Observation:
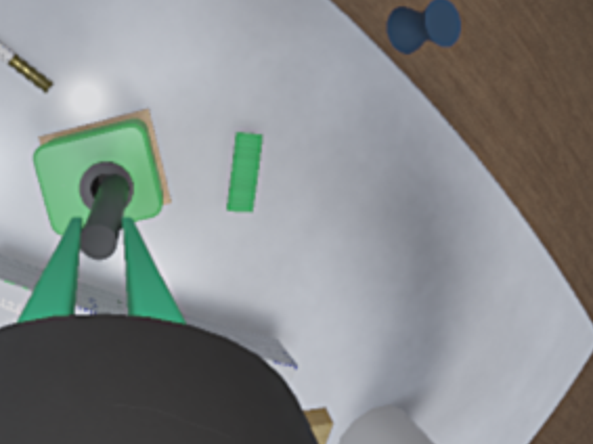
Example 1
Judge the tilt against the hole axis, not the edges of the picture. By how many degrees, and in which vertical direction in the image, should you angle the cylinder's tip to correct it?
5.6° down
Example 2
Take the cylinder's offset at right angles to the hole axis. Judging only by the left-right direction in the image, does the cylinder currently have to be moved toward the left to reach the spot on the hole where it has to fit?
Yes
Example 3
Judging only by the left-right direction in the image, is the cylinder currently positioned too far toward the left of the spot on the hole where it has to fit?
No
